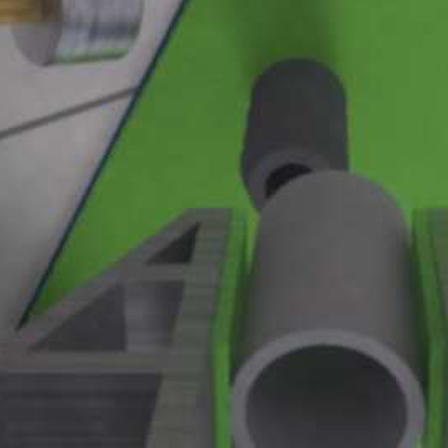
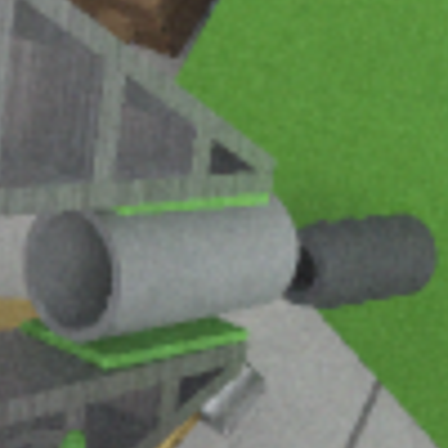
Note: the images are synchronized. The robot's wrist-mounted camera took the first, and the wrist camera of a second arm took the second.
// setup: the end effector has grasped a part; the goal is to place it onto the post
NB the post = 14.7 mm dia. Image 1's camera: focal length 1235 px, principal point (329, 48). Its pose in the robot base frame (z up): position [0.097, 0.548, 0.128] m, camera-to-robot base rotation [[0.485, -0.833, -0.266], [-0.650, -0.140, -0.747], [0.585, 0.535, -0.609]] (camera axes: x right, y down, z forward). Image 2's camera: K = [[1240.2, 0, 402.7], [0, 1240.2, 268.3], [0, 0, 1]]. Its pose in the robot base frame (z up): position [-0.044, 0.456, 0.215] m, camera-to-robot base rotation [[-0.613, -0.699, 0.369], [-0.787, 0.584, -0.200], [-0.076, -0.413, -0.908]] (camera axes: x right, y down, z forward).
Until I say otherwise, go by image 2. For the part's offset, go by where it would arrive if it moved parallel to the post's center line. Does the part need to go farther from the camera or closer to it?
Farther from the camera, by 2.2 mm.

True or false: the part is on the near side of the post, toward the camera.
True
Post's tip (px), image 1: (293, 189)
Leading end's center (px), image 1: (332, 239)
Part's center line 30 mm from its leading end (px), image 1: (327, 388)
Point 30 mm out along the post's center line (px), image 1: (285, 314)
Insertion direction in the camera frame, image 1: [0.00, -0.33, 0.94]
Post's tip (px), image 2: (297, 269)
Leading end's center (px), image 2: (251, 245)
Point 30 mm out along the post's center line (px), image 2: (159, 289)
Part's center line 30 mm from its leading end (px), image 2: (96, 267)
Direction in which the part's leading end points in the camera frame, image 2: [0.56, -0.11, 0.82]
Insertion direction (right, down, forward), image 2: [0.56, -0.09, 0.82]
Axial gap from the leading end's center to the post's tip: 12.6 mm
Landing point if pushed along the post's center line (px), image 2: (304, 239)
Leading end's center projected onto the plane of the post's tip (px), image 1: (332, 192)
